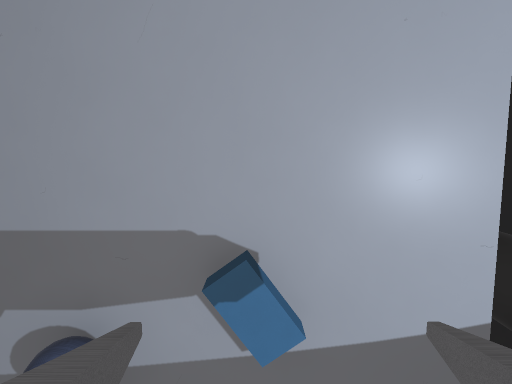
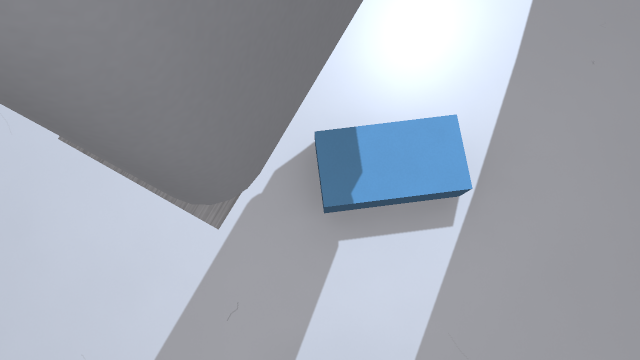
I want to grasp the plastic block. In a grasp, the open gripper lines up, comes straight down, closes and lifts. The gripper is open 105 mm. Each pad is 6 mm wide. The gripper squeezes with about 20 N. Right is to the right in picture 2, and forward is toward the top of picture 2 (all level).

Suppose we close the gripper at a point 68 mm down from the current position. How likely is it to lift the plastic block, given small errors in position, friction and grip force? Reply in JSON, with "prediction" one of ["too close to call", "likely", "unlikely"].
{"prediction": "unlikely"}
